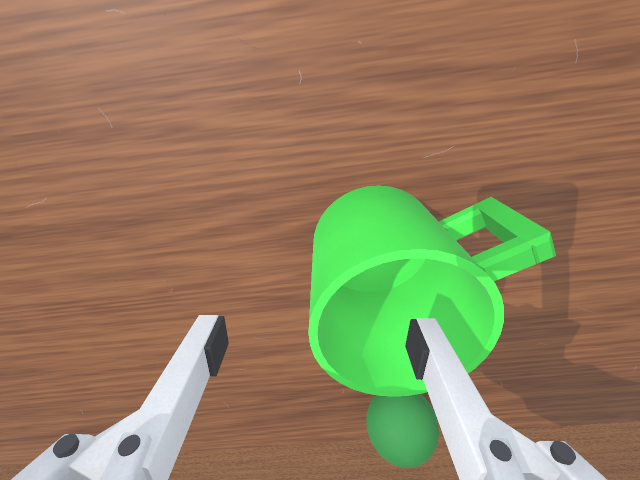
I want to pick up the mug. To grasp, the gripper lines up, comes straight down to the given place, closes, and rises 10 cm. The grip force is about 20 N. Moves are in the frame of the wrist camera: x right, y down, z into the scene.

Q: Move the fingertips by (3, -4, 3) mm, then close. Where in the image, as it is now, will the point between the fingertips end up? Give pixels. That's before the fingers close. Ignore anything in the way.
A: (324, 318)

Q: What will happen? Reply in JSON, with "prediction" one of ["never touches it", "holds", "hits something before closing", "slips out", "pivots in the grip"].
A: {"prediction": "holds"}
